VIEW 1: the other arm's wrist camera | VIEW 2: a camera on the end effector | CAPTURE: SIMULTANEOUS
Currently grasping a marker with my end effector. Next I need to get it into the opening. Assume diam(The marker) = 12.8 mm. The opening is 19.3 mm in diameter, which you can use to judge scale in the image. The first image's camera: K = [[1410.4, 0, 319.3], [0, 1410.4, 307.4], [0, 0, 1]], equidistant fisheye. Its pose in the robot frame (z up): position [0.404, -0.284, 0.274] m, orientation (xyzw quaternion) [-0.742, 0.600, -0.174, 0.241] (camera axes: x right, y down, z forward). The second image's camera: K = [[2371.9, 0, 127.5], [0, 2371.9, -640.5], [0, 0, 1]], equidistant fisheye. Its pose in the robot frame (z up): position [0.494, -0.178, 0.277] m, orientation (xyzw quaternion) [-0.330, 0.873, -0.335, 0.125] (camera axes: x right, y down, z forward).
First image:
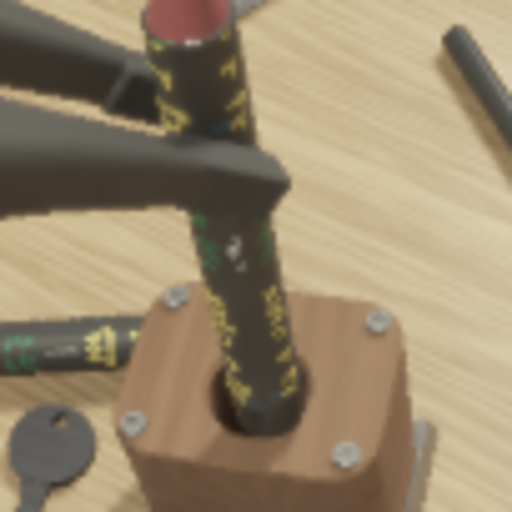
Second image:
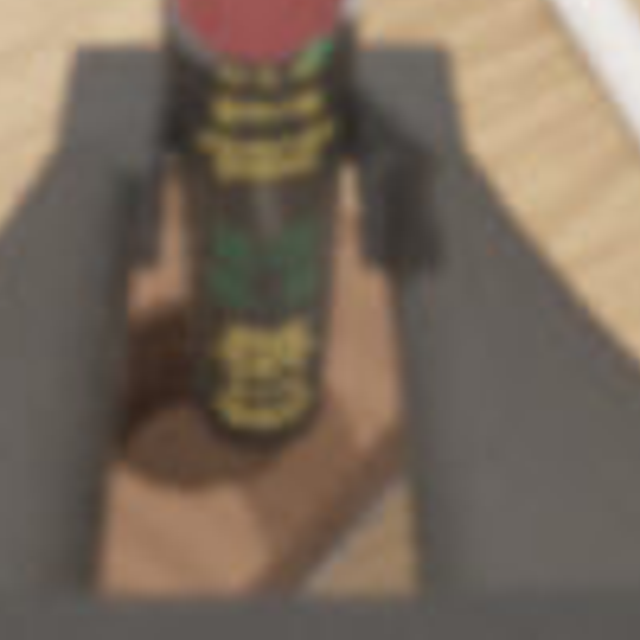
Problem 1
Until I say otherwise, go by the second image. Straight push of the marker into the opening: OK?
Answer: Not yet. Shift the marker 7 mm left. Then push it straight in.
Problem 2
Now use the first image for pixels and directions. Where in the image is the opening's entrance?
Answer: [256, 389]
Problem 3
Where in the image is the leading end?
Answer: [271, 411]
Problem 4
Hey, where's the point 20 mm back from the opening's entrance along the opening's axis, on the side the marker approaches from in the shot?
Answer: [240, 328]
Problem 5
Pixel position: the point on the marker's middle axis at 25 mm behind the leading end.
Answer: [254, 333]
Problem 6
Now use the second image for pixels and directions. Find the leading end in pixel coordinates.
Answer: [259, 392]
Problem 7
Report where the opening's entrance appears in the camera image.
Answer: [191, 396]
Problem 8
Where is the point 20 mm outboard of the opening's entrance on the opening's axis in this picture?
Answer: [186, 346]
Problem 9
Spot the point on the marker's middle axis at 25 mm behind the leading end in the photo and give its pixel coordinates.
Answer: [259, 321]
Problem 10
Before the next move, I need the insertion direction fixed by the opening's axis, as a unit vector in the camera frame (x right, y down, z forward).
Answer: [0.05, 0.62, 0.78]
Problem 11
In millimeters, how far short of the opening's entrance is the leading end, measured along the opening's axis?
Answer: 1 mm
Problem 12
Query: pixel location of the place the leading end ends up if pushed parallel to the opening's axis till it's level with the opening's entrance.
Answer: [259, 395]
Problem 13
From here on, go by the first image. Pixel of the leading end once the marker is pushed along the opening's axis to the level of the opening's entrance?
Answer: [272, 414]
